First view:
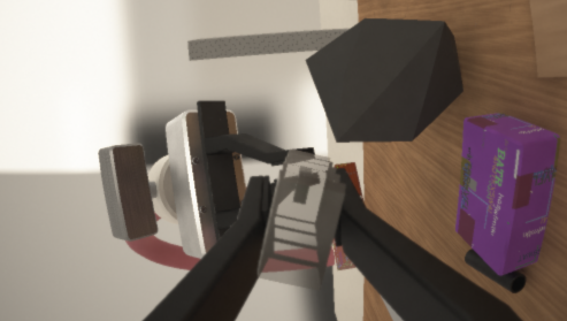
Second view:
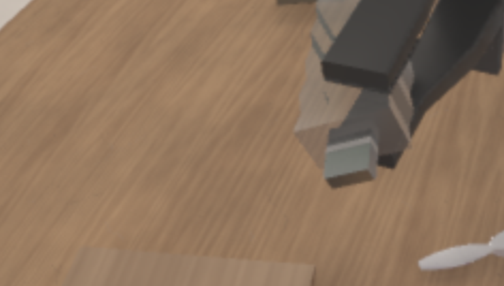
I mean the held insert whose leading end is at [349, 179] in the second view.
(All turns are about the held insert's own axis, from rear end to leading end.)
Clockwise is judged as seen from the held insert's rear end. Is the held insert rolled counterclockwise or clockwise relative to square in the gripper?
Clockwise

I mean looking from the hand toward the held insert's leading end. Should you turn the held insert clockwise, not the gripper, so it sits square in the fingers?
No

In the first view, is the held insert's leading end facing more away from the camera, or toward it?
Away

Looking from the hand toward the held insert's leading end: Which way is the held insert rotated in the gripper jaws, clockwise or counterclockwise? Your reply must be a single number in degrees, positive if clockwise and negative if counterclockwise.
18

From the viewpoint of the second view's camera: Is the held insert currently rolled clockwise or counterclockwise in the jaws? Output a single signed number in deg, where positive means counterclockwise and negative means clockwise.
18
